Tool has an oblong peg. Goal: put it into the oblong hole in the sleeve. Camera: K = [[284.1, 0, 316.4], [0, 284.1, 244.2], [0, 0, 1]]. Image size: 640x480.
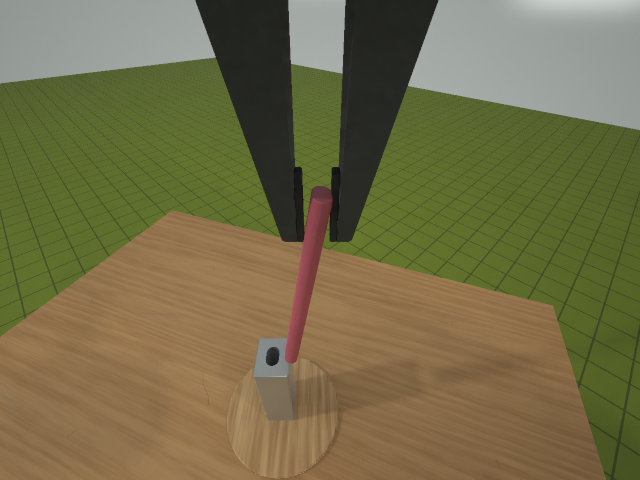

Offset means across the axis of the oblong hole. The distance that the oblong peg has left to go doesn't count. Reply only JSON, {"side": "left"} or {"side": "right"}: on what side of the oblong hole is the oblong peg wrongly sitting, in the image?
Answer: {"side": "right"}

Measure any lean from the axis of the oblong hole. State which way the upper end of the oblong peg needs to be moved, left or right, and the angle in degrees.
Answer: Left, 9 degrees

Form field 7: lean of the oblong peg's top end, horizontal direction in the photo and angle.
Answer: Right, 9°

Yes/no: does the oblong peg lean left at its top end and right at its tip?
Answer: no

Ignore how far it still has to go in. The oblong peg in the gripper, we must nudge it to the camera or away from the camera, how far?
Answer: Away from the camera, 4.3 mm.

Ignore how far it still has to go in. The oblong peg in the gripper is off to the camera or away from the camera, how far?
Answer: To the camera, 4.3 mm.
